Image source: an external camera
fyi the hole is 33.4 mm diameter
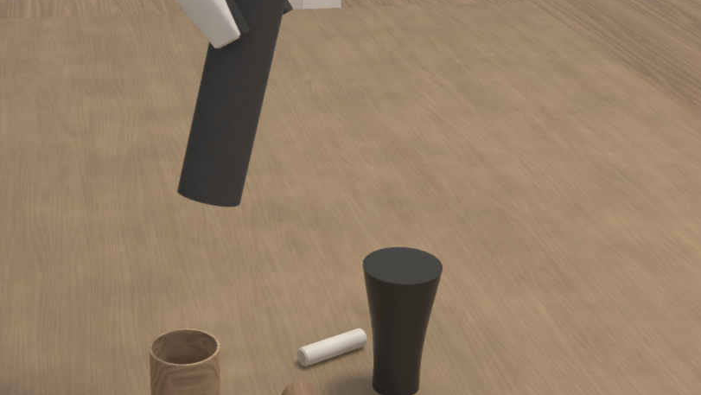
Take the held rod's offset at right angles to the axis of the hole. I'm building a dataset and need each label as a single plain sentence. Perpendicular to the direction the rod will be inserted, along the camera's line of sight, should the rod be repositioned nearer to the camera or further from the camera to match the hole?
It should be repositioned further from the camera.
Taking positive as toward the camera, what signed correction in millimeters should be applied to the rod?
-8.2 mm
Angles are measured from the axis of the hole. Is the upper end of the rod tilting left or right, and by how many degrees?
Right, 13 degrees
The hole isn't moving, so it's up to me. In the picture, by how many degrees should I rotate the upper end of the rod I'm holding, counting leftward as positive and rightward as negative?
13°
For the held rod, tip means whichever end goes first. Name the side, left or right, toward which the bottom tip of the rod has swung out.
left
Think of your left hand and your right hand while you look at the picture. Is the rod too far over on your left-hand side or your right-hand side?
It's too far over on the right-hand side.
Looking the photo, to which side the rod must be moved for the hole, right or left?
Left
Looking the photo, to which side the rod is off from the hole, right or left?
Right
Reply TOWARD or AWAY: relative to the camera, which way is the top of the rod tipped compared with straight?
AWAY
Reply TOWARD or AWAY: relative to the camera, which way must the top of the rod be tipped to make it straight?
TOWARD
